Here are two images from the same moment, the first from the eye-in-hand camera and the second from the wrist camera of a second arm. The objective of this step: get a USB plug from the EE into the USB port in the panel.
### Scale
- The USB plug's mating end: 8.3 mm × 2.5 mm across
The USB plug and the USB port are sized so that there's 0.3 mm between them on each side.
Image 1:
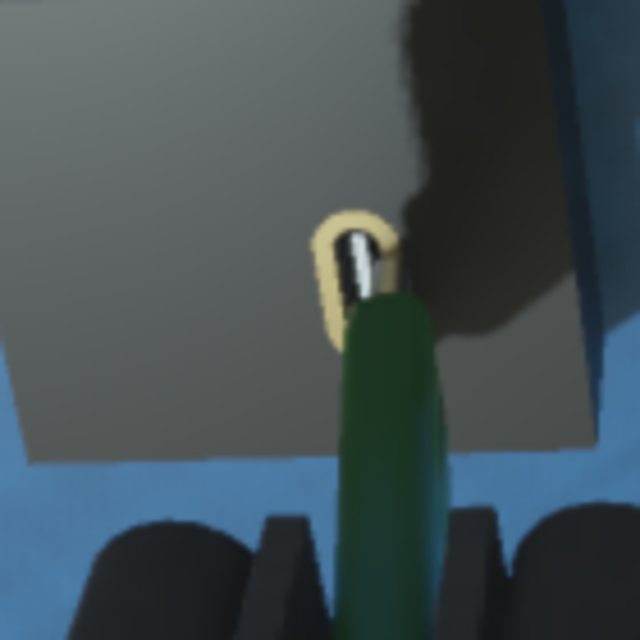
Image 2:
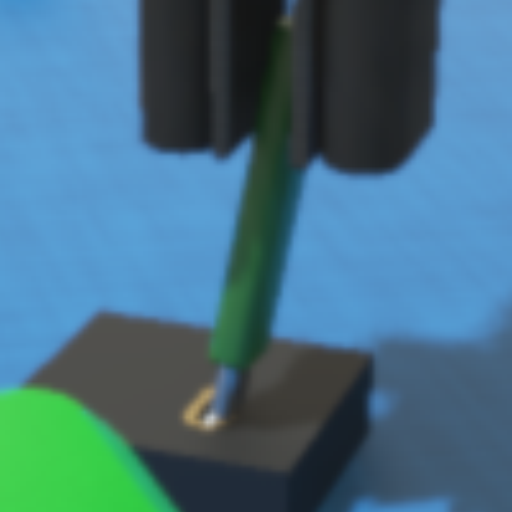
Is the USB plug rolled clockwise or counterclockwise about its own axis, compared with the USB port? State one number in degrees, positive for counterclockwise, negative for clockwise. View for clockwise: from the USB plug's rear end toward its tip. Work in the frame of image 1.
1

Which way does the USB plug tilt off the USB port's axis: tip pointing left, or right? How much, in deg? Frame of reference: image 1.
6 degrees left

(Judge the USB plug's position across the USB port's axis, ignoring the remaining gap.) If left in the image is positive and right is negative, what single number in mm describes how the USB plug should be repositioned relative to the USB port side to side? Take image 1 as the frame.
+2.4 mm

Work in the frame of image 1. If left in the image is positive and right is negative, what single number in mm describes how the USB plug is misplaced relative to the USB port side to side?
-2.4 mm

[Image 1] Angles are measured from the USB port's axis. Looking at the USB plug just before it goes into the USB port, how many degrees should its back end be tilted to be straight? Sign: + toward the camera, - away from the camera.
-10°

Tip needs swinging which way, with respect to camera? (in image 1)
Toward the camera.

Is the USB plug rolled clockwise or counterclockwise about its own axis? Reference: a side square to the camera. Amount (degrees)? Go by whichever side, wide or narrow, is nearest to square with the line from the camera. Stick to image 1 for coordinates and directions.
8 degrees counterclockwise

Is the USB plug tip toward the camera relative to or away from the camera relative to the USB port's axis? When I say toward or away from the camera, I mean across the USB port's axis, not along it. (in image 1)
away

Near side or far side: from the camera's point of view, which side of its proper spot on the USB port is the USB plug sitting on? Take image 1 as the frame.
Far side
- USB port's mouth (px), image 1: [363, 287]
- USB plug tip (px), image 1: [396, 315]
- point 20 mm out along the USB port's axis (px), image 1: [310, 515]
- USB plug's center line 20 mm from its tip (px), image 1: [396, 501]
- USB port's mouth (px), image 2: [216, 406]
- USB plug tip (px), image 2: [226, 409]
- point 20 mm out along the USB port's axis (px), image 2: [216, 250]
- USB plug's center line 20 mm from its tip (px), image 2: [260, 249]
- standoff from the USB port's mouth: 0.0007 m
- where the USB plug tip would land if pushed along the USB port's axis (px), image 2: [226, 414]
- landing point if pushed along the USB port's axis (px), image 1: [397, 308]
